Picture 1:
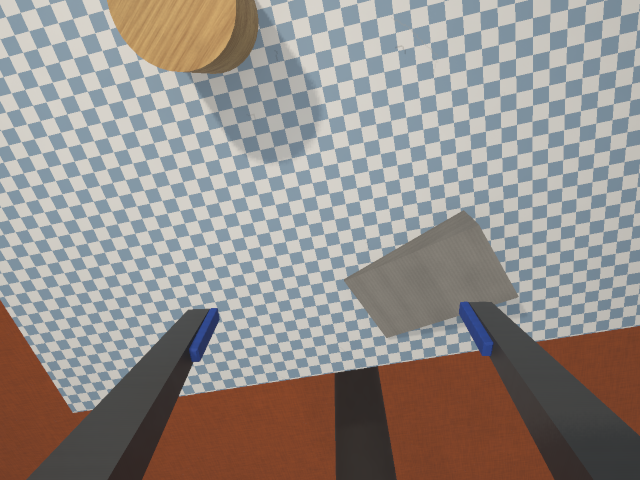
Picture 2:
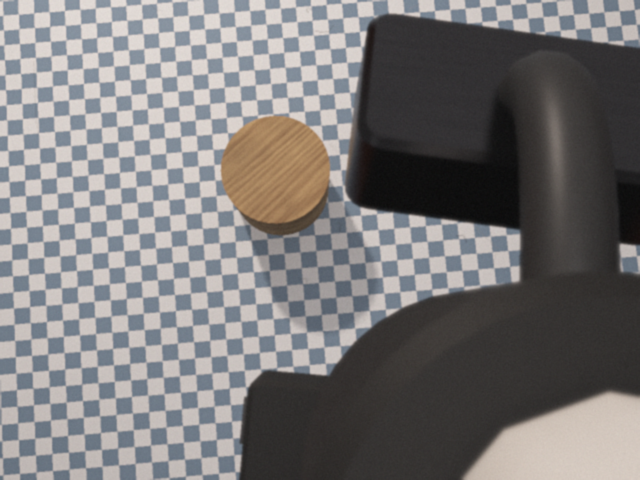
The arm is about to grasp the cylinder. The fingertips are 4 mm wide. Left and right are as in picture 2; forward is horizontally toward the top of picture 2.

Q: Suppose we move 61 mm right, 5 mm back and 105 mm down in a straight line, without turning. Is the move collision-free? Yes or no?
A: Yes
